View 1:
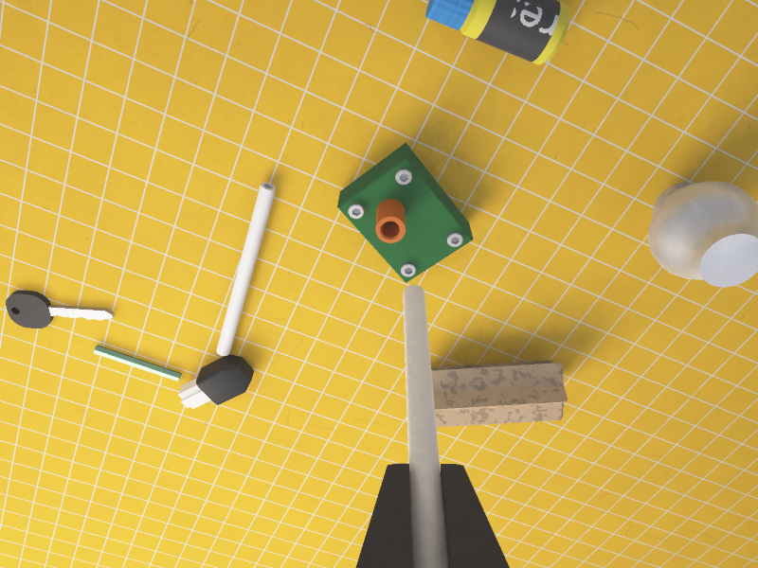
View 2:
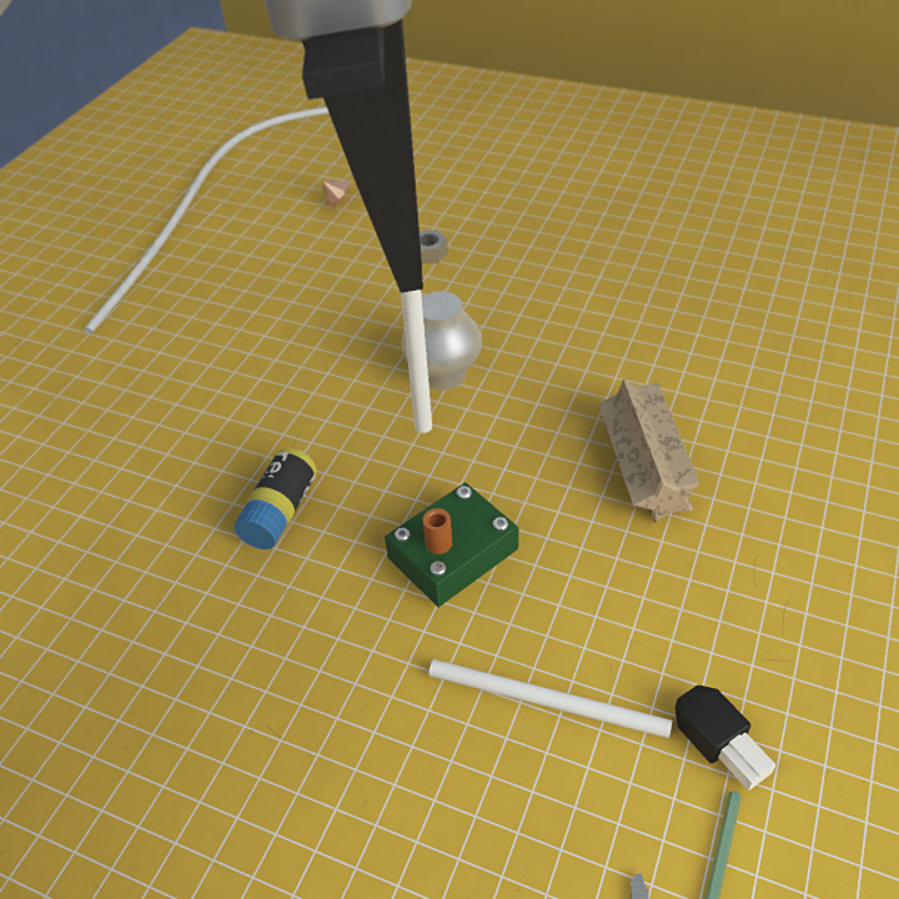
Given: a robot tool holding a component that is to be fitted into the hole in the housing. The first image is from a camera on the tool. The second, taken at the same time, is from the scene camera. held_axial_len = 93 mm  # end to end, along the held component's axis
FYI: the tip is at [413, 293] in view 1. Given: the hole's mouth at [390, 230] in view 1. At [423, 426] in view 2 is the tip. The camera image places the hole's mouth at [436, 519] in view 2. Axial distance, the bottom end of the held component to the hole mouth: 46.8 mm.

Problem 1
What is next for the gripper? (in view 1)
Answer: Move the component 7.2 mm left and 1.9 mm away from the camera. Then push it straight in.
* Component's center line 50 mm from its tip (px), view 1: [420, 410]
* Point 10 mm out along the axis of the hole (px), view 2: [435, 503]
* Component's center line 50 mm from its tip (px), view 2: [413, 322]
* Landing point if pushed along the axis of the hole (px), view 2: [430, 506]
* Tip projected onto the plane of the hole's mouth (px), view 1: [409, 224]
